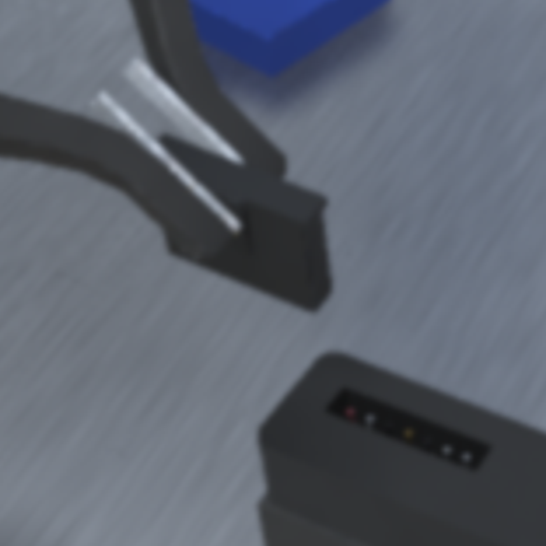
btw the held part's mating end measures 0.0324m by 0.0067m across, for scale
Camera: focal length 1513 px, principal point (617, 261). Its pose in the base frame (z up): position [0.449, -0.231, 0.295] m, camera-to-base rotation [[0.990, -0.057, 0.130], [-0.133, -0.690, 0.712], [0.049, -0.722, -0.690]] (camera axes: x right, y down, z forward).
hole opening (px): (407, 428)
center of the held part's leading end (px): (250, 272)
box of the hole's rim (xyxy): [323, 386, 493, 472]
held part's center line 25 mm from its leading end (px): (232, 177)
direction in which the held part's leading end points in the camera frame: [-0.06, 0.67, 0.74]
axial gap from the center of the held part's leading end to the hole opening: 23 mm
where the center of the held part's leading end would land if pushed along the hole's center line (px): (264, 355)
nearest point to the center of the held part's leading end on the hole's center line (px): (401, 346)
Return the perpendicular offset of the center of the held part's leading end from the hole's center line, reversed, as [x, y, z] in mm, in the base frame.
[27.3, -21.3, 0.0]
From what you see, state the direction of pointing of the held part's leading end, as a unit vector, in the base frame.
[0.00, 0.08, -1.00]
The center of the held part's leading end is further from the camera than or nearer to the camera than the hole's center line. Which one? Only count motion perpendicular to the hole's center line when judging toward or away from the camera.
further
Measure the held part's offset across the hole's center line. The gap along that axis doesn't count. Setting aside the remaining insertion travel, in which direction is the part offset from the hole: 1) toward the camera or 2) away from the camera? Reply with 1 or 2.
2
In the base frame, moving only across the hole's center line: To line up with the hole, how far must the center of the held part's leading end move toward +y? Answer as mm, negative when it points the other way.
-21
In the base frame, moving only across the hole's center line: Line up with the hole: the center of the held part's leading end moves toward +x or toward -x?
+x
